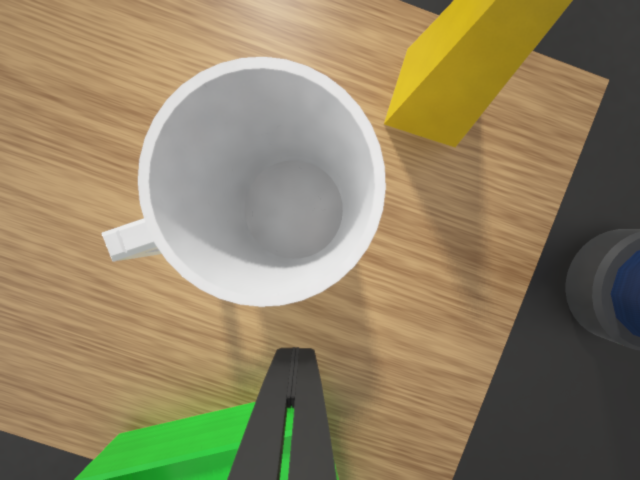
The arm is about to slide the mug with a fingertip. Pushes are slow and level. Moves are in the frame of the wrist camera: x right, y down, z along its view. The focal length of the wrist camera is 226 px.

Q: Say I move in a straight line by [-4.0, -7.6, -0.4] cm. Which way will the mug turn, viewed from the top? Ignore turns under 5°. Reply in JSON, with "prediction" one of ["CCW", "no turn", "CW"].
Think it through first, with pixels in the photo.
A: The push goes from [296, 352] to [214, 202].
In the photo, it goes mostly up.
The center of mass is at [276, 207]. Projected to the push's height, it's at [269, 203].
The push's line passes left of the center of mass.
Pushing up, left of the center of mass, turns it clockwise.
Answer: {"prediction": "CW"}

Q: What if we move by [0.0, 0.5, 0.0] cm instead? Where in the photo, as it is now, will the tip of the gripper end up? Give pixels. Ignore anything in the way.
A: [296, 362]

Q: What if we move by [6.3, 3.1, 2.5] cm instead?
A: [402, 382]

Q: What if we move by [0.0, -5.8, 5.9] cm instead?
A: [304, 238]

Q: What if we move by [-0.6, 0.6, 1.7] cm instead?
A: [289, 348]
